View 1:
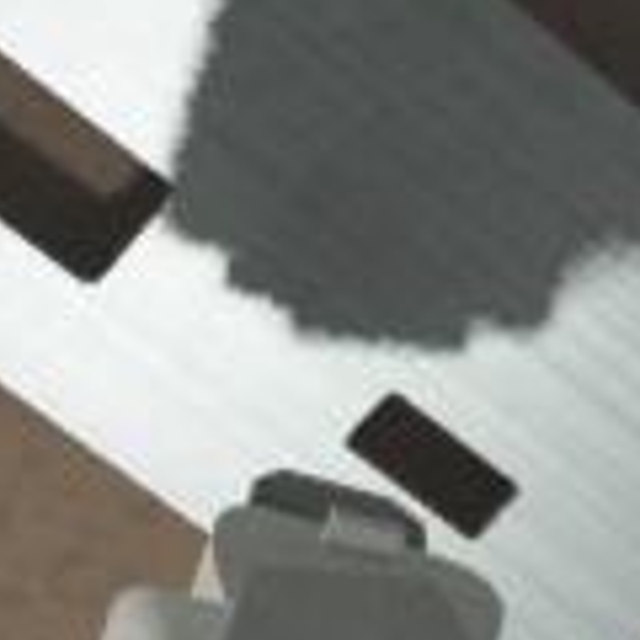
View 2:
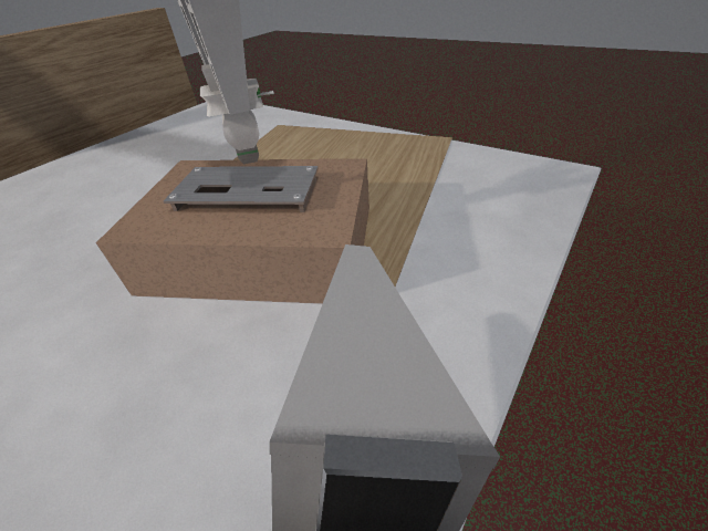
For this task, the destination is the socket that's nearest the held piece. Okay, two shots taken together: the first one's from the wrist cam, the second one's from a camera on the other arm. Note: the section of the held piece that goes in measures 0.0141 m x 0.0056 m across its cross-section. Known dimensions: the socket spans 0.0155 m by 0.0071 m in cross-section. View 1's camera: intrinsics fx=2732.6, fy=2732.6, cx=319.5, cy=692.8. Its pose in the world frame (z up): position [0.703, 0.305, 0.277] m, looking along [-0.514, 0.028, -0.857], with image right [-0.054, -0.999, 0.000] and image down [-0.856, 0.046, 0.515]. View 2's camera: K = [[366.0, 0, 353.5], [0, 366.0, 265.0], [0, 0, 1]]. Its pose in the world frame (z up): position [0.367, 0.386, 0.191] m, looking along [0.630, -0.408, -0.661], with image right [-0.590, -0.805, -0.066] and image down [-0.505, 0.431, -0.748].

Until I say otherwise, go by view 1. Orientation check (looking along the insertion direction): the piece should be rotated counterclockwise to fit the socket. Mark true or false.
False

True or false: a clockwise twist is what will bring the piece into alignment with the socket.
True

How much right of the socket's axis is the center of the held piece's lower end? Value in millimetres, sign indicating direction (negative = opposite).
-8.6

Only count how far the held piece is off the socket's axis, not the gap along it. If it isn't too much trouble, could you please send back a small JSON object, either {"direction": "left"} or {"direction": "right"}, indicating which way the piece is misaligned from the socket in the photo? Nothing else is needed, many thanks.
{"direction": "left"}

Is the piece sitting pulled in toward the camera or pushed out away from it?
Pulled in toward the camera, 7.7 mm.

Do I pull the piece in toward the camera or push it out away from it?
Push it out away from the camera, 7.7 mm.

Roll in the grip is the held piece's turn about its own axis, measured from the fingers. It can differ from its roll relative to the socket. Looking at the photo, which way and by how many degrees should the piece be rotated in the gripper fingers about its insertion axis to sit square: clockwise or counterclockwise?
counterclockwise, 11°

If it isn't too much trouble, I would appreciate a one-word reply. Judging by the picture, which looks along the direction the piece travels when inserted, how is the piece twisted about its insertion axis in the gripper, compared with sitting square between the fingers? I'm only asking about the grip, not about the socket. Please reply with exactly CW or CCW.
CW

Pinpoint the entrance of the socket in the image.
(432, 466)

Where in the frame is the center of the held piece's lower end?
(330, 502)

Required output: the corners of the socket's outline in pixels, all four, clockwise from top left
(391, 386), (525, 489), (472, 544), (338, 443)

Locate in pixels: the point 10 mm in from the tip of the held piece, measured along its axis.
(329, 564)

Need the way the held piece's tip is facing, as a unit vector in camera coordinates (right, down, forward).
[0.02, -0.54, 0.84]

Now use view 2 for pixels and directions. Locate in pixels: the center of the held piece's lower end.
(250, 161)

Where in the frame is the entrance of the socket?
(272, 188)

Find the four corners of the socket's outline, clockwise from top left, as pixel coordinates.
(264, 186), (284, 186), (282, 191), (261, 191)

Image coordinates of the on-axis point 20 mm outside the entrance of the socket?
(266, 162)

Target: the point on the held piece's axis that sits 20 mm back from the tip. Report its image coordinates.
(242, 133)

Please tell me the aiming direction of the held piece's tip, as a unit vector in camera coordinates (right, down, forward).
[0.06, 0.73, 0.69]

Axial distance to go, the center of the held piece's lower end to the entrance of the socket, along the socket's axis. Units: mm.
21.0 mm

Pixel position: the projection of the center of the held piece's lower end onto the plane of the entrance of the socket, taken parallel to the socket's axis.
(257, 188)

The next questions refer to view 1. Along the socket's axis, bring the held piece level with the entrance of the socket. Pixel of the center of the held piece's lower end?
(329, 391)
